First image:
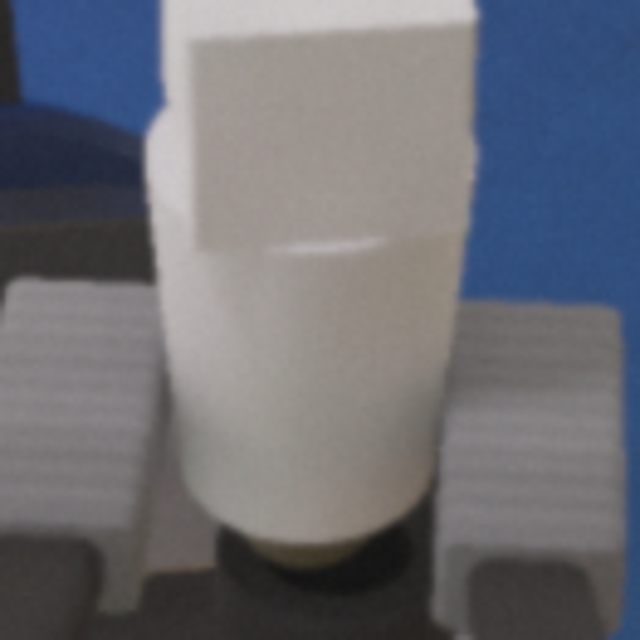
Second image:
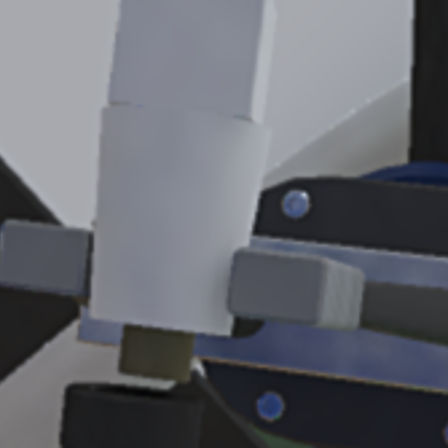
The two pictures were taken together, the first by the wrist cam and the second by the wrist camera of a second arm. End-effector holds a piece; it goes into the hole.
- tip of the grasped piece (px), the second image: (153,377)
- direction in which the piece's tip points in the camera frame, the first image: [-0.03, 0.87, 0.49]

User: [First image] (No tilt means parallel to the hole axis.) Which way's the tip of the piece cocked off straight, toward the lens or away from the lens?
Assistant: Away
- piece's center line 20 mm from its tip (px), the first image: (309,262)
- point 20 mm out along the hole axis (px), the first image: (343,273)
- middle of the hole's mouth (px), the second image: (134,391)
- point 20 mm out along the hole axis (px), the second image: (154,206)
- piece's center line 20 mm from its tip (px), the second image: (177,193)

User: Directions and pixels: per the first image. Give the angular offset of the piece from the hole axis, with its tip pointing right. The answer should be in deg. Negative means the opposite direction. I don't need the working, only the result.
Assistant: 0
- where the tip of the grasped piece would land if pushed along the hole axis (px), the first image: (306,545)
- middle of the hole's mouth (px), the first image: (337,543)
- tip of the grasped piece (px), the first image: (306,523)
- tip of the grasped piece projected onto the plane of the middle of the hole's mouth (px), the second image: (151,393)
